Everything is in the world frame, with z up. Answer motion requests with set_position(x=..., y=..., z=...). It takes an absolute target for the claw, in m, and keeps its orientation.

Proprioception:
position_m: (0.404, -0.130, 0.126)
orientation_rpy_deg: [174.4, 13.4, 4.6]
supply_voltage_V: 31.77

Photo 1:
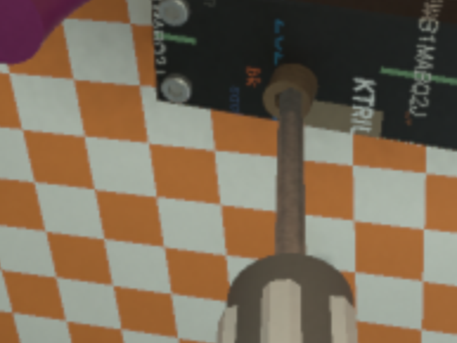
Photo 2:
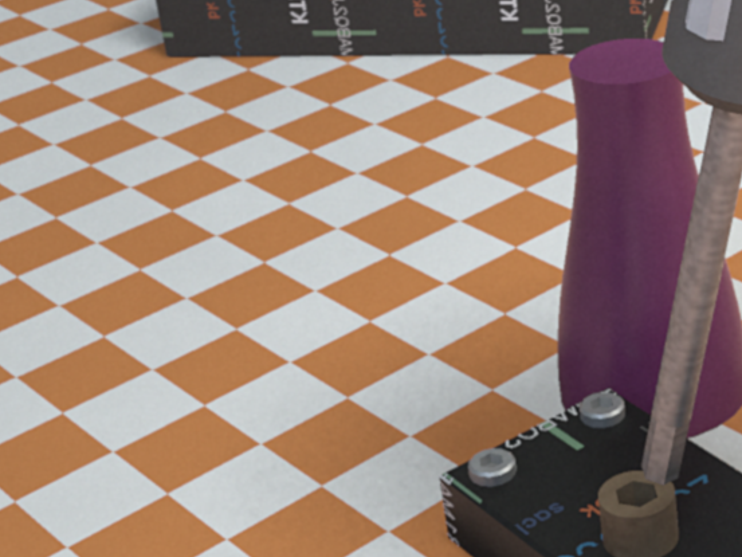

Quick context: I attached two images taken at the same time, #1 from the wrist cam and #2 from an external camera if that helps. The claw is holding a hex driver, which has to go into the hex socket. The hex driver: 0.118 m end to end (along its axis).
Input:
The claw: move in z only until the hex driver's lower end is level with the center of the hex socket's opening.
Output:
set_position(x=0.404, y=-0.130, z=0.124)
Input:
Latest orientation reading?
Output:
[174.4, 13.4, 4.6]
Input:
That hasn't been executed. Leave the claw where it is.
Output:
set_position(x=0.404, y=-0.130, z=0.126)
